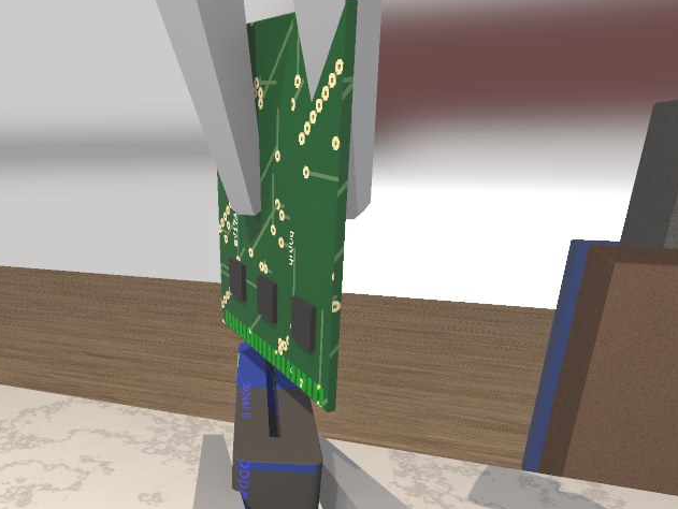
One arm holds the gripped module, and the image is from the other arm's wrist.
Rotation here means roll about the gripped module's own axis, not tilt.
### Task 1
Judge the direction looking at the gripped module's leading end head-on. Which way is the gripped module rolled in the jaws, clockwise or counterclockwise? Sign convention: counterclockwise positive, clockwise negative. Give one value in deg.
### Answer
+30

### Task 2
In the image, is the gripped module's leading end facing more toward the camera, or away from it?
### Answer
away
